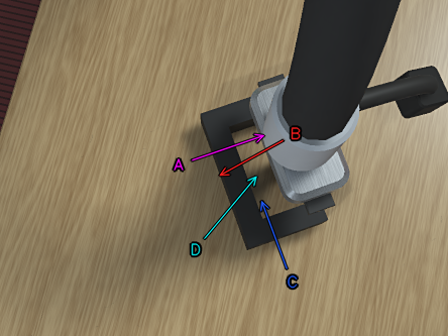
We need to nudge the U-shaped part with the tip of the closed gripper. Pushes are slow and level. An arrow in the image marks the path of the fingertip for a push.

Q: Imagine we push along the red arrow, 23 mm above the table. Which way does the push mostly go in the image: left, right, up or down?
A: left

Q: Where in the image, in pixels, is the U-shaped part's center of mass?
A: (251, 172)

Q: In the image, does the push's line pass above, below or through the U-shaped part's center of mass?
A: Above it

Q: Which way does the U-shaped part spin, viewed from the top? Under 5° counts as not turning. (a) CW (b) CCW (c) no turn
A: b
